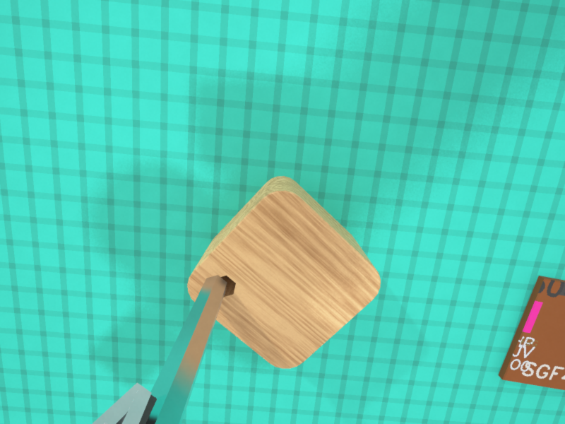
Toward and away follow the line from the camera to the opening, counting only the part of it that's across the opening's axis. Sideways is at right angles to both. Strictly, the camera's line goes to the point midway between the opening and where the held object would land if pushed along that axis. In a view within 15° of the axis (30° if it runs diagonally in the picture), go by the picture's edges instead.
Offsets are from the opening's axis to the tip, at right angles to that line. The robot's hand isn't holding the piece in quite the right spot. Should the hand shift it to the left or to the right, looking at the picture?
It should shift it to the right.
